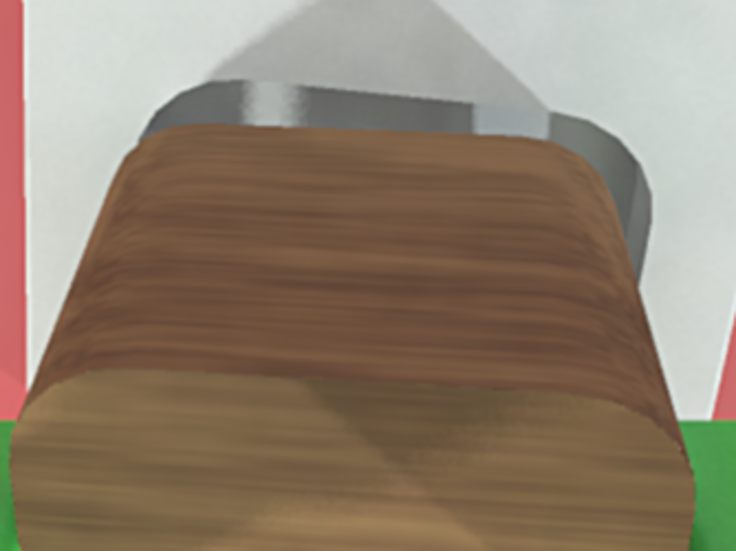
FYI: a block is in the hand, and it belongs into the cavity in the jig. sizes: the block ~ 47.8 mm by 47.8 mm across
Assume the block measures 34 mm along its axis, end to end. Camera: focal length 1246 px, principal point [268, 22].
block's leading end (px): [354, 339]
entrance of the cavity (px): [373, 321]
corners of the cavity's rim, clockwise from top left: [135, 67], [671, 123], [588, 549], [125, 487]
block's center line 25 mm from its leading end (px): [345, 537]
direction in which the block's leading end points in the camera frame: [0.09, -0.41, 0.91]
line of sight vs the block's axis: 38.5 degrees
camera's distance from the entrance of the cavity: 13.1 cm
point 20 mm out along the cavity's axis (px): [364, 453]
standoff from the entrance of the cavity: 3 mm
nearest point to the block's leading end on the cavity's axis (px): [372, 341]
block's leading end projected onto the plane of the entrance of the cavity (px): [356, 319]
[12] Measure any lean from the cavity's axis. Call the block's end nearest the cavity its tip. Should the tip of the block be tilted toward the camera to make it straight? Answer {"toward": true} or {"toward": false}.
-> {"toward": false}
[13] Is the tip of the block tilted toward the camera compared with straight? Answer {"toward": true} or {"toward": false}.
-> {"toward": true}
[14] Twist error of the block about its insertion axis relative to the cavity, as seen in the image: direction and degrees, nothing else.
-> counterclockwise 3.5°
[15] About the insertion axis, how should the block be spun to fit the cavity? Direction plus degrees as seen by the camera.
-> CW 3.5°
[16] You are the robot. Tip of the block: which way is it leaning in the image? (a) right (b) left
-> b
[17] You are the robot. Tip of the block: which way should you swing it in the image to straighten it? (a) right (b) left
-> a
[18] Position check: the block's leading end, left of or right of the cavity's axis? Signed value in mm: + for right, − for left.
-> -2
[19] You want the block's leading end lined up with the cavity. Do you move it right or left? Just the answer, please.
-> right
